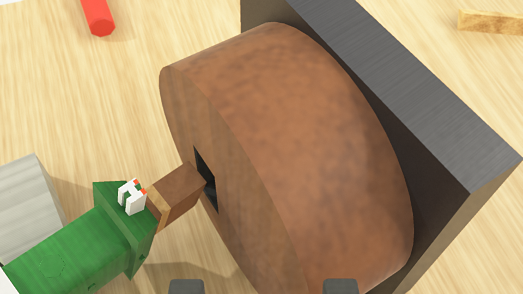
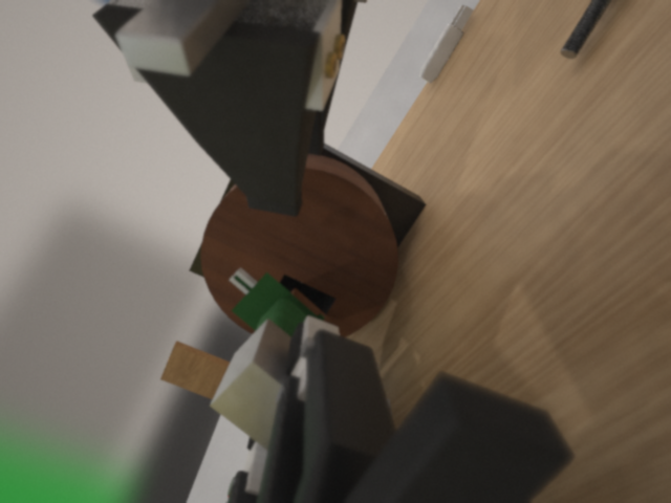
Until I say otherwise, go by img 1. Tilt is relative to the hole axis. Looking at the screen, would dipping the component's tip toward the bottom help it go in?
Yes

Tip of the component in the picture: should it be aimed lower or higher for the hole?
lower

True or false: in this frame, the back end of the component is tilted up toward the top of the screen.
False

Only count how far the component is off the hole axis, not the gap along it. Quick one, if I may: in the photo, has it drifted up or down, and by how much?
Up, 2 mm

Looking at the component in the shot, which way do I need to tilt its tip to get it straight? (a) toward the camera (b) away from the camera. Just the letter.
a

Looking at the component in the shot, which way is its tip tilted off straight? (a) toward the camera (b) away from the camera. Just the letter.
b

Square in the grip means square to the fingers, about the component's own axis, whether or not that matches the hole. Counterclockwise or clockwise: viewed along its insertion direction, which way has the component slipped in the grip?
It has slipped clockwise in the grip.

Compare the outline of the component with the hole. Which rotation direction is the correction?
Counterclockwise

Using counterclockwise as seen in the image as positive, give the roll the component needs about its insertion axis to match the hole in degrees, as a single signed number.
15

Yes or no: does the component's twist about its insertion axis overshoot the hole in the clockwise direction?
Yes

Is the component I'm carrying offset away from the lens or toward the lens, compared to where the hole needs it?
It's offset away from the lens.

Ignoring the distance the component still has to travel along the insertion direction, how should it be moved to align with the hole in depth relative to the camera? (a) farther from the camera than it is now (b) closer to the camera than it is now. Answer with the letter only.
b

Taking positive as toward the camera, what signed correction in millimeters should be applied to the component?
+5 mm
